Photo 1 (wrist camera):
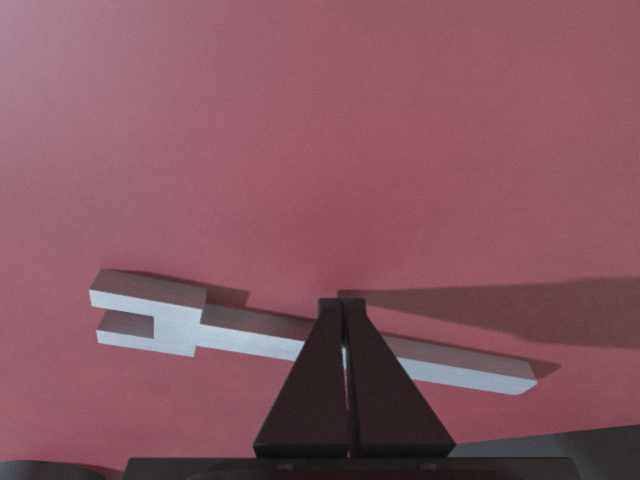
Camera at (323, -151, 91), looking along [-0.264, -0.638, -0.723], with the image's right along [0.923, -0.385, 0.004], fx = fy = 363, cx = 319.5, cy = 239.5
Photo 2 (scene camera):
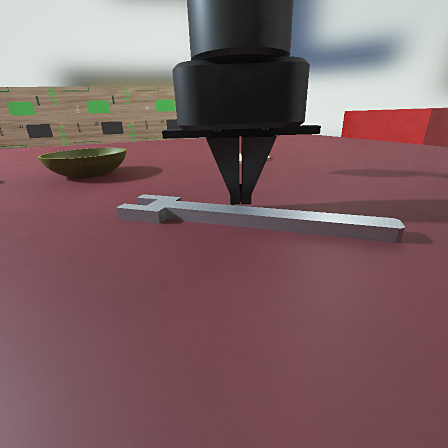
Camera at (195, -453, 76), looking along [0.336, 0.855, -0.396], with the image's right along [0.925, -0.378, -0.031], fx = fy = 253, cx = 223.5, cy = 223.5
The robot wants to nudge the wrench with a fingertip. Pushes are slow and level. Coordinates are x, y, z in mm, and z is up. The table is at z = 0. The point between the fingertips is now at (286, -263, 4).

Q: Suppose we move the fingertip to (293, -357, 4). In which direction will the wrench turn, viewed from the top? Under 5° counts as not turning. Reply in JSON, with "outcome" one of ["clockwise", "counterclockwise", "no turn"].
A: {"outcome": "clockwise"}

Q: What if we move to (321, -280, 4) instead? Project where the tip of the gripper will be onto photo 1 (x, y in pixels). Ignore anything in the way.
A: (439, 306)

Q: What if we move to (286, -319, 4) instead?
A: (380, 366)

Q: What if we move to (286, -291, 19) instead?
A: (366, 370)

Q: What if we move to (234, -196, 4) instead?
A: (114, 224)
